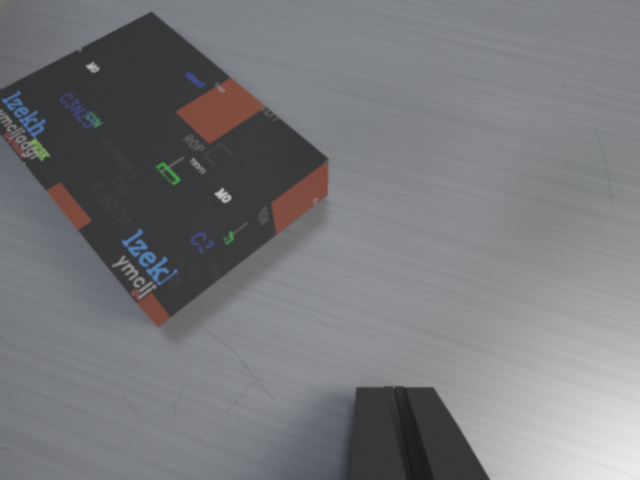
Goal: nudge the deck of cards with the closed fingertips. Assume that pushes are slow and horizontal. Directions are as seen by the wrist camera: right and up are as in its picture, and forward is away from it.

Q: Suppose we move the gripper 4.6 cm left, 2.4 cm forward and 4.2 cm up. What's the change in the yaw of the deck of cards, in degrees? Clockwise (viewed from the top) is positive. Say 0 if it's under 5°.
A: 0
